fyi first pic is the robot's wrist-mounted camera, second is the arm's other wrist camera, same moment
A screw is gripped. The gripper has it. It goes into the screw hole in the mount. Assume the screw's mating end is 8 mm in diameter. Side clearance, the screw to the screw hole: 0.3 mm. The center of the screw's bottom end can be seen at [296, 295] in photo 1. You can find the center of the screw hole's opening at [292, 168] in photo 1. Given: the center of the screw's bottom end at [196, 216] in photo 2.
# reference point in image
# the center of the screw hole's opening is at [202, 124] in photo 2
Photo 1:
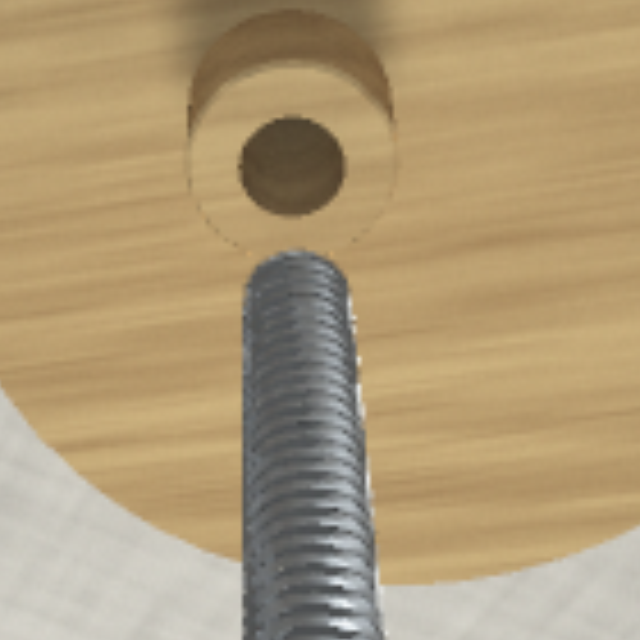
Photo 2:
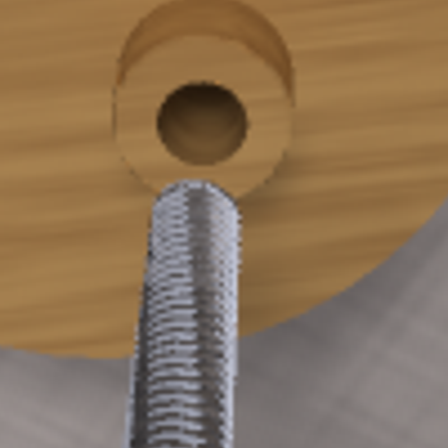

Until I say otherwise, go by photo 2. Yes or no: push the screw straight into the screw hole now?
Yes. It's lined up and straight, so guide it straight in.
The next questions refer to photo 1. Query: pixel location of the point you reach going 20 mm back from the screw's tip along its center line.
[305, 464]
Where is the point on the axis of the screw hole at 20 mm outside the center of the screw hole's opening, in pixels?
[296, 300]
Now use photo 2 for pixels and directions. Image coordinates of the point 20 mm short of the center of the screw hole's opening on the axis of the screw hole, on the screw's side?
[195, 226]
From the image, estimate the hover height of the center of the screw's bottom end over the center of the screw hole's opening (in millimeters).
18.8 mm
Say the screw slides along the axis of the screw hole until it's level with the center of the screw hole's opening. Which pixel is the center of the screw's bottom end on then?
[202, 121]
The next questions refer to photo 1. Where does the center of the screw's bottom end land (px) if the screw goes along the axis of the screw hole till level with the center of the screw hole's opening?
[292, 171]
